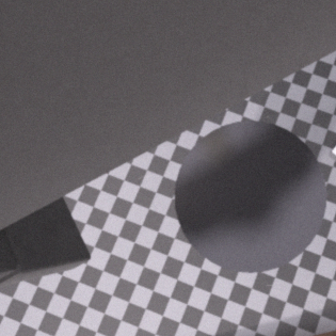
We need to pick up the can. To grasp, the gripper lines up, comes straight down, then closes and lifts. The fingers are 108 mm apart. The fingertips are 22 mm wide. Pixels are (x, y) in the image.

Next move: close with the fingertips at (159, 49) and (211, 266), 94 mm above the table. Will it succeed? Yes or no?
No
